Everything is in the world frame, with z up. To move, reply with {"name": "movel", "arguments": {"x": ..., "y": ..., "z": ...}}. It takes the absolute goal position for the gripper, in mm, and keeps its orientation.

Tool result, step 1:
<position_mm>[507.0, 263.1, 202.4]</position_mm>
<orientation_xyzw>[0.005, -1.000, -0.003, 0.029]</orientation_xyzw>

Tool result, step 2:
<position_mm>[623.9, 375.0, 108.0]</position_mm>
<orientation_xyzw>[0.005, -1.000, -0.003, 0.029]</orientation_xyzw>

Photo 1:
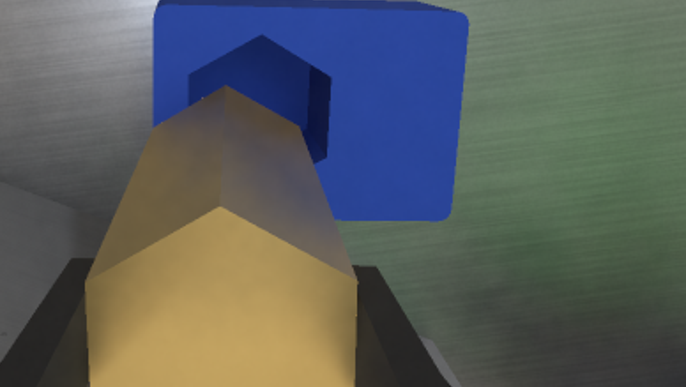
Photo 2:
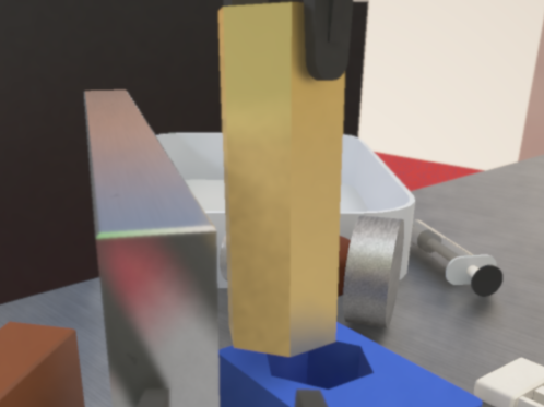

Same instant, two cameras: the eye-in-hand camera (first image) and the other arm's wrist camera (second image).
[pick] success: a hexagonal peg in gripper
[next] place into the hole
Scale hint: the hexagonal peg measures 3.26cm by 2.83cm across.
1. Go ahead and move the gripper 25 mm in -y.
{"name": "movel", "arguments": {"x": 623.9, "y": 350.0, "z": 108.0}}

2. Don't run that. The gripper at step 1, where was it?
[507.0, 263.1, 202.4]
